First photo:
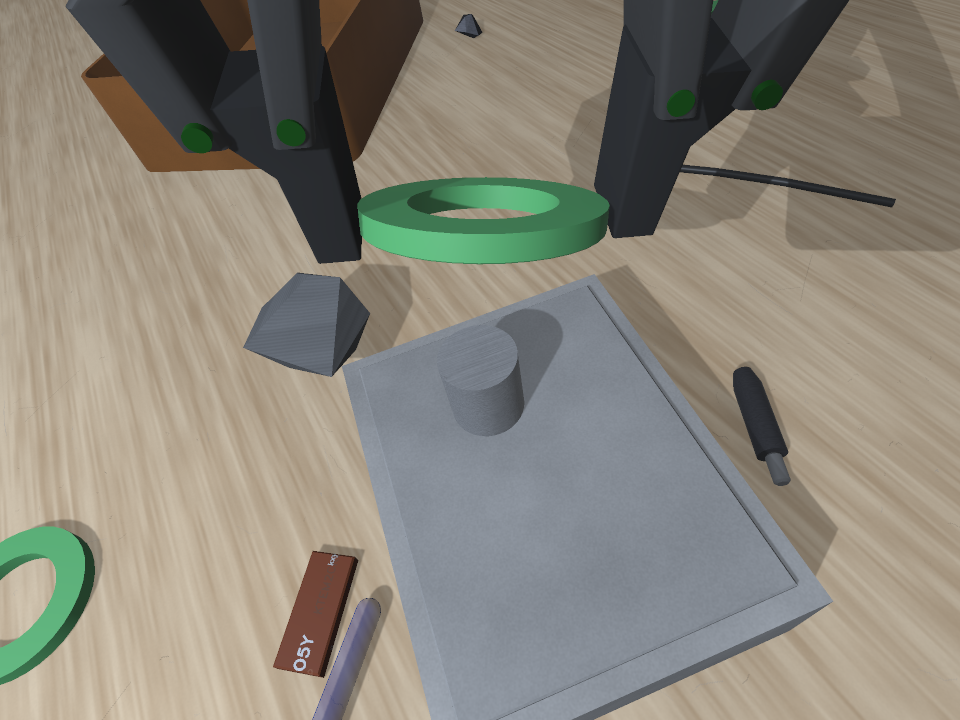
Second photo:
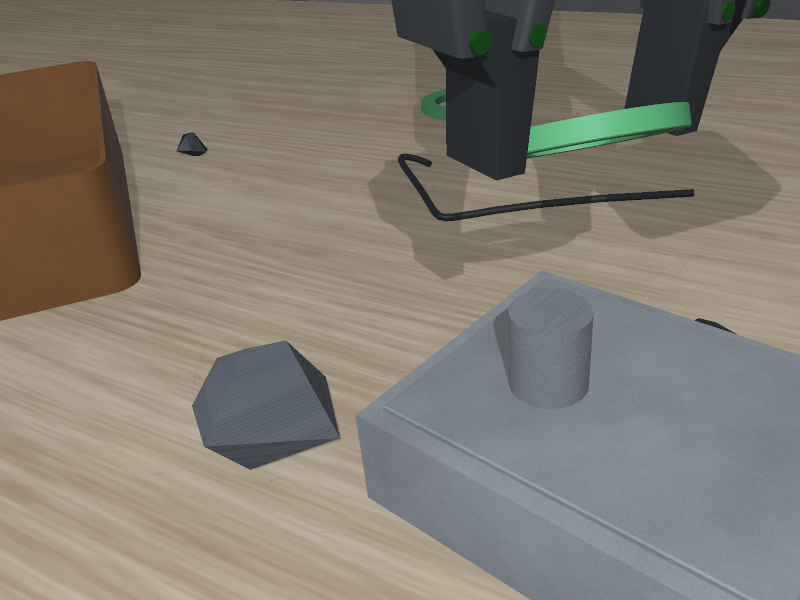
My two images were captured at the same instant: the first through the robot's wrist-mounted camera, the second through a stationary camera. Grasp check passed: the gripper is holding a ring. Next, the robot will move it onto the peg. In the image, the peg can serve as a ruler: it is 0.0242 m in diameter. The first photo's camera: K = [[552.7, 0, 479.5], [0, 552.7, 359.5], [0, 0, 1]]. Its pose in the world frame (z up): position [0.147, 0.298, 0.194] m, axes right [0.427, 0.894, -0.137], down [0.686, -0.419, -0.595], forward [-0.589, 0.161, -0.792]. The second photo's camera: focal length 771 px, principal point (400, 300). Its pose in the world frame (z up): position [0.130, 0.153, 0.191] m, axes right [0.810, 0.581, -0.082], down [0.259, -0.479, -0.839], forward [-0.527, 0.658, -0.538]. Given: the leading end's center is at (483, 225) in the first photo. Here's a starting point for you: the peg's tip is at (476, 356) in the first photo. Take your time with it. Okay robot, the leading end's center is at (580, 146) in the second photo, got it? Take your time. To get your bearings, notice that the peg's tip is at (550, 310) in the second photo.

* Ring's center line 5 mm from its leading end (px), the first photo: (483, 203)
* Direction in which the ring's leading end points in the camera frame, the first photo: [0.00, 0.88, 0.48]
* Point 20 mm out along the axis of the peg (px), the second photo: (552, 250)
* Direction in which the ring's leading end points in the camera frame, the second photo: [0.17, 0.98, 0.12]
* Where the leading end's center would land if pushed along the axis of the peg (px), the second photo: (573, 301)
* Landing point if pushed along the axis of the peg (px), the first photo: (504, 353)
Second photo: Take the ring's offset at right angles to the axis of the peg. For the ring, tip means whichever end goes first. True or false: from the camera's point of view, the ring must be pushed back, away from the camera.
False
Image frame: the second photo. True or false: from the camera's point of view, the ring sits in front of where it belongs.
False
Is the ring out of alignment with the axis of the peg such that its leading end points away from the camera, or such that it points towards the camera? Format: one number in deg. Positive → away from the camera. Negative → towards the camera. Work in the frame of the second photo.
-24
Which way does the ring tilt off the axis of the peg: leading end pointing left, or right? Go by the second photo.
Right
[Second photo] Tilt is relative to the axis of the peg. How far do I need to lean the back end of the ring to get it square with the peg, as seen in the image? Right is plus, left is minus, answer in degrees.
10°
